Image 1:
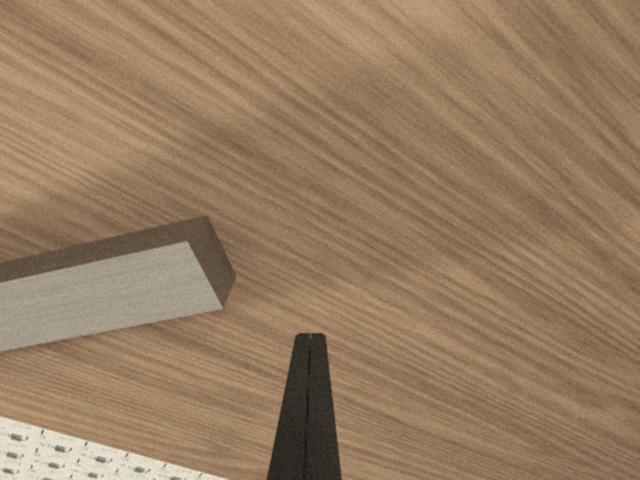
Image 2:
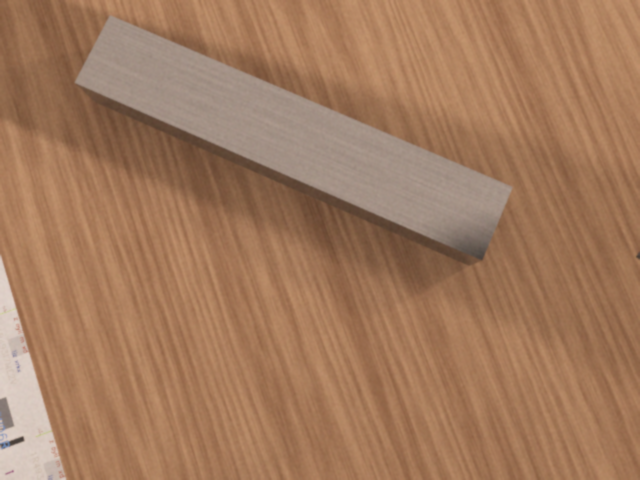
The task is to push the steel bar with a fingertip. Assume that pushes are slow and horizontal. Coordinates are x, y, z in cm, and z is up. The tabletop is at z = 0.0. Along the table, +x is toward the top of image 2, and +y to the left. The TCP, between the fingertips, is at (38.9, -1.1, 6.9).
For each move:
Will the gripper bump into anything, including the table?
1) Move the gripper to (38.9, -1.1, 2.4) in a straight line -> No
